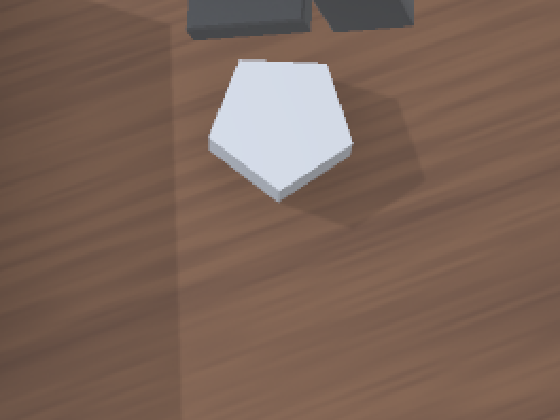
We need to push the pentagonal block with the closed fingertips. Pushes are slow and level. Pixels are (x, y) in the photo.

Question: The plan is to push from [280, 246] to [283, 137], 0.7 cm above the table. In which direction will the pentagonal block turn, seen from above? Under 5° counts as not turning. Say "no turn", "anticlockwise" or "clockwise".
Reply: no turn
